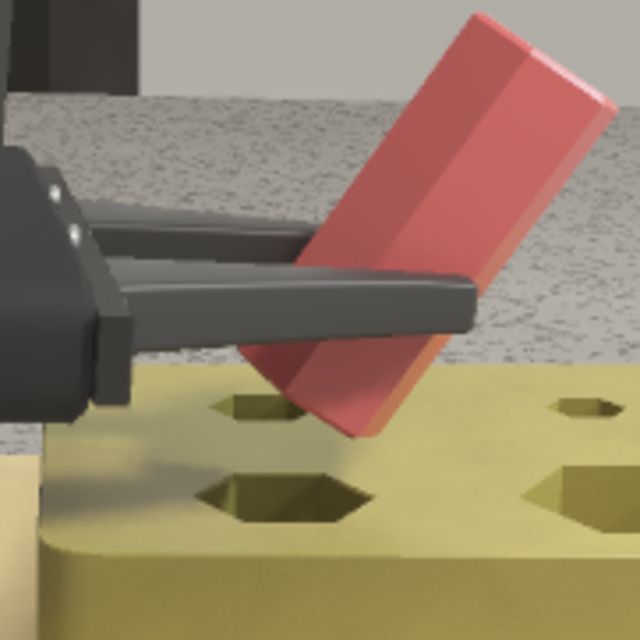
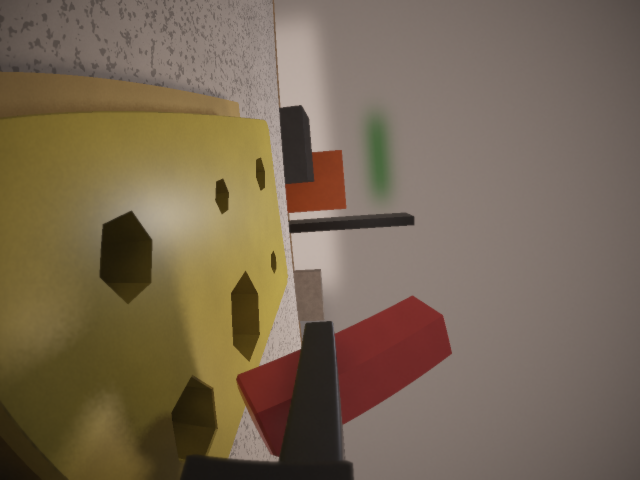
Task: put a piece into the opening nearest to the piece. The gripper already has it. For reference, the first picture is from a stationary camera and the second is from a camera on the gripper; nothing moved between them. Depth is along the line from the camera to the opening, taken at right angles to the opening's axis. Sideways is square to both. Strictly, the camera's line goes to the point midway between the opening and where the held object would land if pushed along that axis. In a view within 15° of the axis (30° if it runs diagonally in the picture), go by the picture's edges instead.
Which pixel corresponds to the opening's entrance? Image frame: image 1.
(283, 496)
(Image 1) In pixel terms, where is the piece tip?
(304, 395)
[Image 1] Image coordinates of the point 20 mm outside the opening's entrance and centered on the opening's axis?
(286, 390)
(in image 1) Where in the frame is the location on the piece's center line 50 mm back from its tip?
(472, 164)
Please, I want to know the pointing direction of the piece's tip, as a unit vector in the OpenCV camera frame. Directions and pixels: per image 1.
[-0.54, 0.80, 0.26]
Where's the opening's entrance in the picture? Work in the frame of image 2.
(197, 422)
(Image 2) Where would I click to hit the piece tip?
(253, 419)
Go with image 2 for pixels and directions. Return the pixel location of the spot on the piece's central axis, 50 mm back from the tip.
(382, 356)
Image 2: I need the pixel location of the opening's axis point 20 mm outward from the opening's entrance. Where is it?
(255, 429)
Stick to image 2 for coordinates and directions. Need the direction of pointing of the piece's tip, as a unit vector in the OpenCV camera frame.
[-0.86, 0.27, -0.43]
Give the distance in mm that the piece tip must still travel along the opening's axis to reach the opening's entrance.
18.8 mm
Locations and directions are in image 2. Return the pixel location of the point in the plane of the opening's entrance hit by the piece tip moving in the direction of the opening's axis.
(199, 413)
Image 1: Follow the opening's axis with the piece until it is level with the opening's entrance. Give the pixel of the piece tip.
(301, 495)
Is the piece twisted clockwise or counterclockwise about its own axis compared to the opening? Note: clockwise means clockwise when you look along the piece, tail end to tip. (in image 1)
Counterclockwise
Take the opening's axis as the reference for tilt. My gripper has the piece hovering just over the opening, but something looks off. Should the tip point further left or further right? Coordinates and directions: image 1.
Further right.
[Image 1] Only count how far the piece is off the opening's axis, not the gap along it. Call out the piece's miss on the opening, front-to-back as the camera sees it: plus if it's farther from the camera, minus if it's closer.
+1.2 mm
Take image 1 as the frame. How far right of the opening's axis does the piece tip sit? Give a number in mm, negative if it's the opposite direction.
+3.2
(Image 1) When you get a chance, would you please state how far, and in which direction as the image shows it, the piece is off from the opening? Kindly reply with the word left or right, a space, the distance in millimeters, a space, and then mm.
right 3.2 mm
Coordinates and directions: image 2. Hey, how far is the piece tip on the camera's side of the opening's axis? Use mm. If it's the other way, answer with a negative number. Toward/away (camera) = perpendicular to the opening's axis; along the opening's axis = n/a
-1.1
